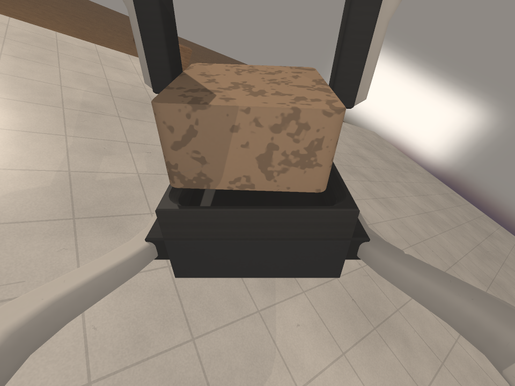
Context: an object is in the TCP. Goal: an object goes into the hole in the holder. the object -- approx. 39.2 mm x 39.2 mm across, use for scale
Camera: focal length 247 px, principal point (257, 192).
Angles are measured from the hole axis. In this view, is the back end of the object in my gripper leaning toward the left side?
No
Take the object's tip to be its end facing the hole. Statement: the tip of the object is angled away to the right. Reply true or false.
false
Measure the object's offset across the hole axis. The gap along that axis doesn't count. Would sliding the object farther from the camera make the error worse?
No
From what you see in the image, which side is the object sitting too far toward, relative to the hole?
The left
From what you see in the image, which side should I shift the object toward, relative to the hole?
The right
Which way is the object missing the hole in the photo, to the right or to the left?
It's missing it to the left.
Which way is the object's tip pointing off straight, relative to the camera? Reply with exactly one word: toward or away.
away
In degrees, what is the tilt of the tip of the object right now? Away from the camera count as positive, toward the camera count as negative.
+3°
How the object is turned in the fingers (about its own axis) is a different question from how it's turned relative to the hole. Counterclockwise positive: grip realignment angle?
-7°
